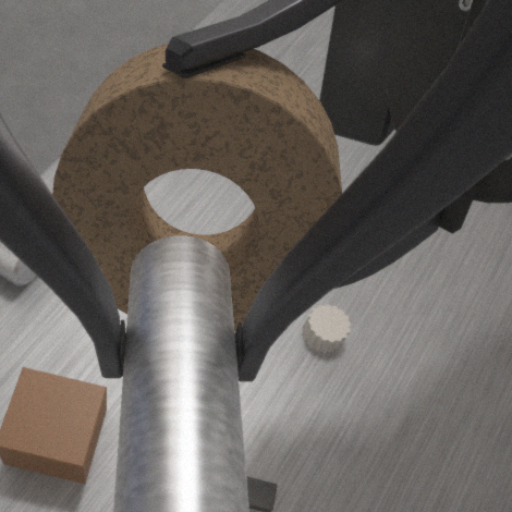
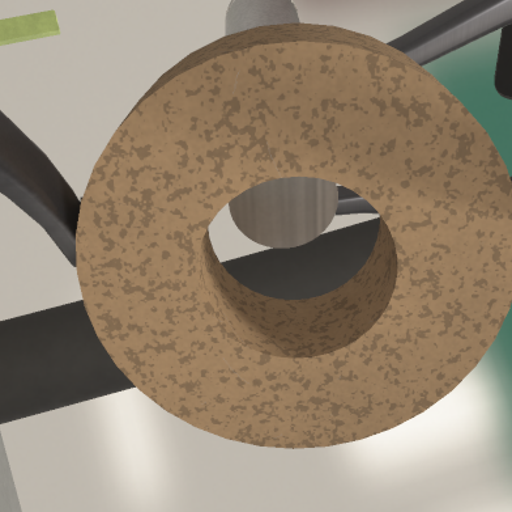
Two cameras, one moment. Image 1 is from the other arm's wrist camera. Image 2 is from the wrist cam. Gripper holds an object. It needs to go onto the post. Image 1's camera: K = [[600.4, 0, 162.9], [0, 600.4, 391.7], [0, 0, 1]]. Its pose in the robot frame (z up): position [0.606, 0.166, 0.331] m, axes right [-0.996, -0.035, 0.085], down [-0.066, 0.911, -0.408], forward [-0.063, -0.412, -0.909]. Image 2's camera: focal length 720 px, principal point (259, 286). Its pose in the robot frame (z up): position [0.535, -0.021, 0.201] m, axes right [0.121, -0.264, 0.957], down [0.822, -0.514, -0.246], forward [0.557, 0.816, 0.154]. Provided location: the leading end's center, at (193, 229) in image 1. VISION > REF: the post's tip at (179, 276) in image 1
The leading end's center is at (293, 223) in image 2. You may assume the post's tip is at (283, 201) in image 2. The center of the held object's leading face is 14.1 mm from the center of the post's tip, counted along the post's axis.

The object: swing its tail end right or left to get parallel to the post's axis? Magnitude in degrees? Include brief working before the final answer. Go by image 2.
Leading end at (293, 223)
10 mm back along its center line: (295, 248)
If it were straight, that would be at (297, 255)
The difference has a component of 1.7 px left
At about 6.51 px/mm, that's 1.7 / 6.51 = 0.3 mm
Its tail end leans asin(0.3 / 10) = 2° that way, so its leading end points right
So: 2° right
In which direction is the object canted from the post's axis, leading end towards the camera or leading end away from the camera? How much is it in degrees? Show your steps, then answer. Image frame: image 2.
Leading end at (293, 223)
10 mm back along its center line: (295, 248)
If it were straight, that would be at (297, 255)
The difference has a component of 7.3 px towards the camera
At about 5.56 px/mm, that's 7.3 / 5.56 = 1.3 mm
Its tail end leans asin(1.3 / 10) = 7° that way, so its leading end points away from the camera
So: 7° away
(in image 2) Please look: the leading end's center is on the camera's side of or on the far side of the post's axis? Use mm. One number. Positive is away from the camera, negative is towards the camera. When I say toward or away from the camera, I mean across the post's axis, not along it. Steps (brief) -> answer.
Image 2: leading end at (293, 223), post at (283, 201)
Image 1: leading end at (193, 229), post at (179, 276)
Let g be the gap along the axis, d the offset away from image 2's camera, and s the offset to the right in image 2
s ≈ 1.2 mm
In image 2 it looks 3.9 mm out along the axis: 0.46 g + 0.89 d - 0.01 s = 3.9
In image 1 it looks 9.9 mm out along the axis: 0.66 g + 0.1 d + 0.75 s = 9.9
Solving: g = 14.1 mm, d = -2.9 mm
So: -2.9
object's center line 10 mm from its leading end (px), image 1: (198, 204)
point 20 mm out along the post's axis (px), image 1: (179, 217)
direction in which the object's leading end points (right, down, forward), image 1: [-0.14, 0.75, -0.64]
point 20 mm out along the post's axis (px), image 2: (290, 258)
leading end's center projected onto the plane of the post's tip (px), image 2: (288, 186)
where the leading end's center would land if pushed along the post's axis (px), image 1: (194, 272)
